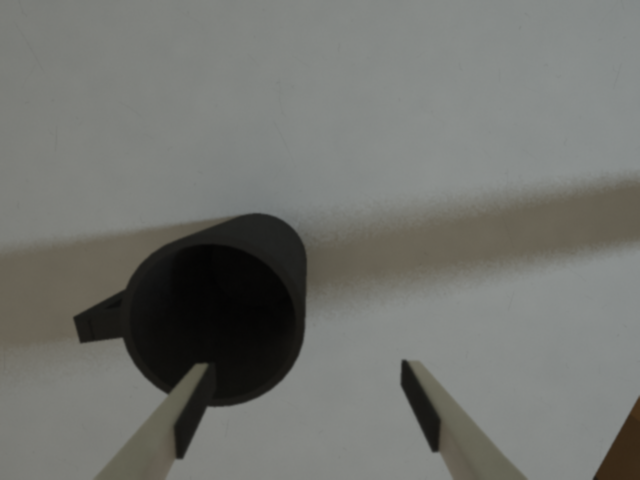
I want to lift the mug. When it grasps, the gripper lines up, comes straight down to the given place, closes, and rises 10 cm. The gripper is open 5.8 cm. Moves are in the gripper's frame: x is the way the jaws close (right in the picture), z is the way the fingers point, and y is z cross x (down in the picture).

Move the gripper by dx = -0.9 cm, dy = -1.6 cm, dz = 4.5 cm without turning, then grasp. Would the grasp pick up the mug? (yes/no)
yes

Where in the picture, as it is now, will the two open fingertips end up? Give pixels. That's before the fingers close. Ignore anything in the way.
[223, 283] and [353, 282]

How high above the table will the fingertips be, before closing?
8.1 cm

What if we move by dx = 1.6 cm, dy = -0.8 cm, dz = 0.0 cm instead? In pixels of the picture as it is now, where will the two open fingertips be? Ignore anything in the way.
[266, 349] and [450, 346]

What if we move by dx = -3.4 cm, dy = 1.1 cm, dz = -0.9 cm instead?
[86, 432] and [290, 427]
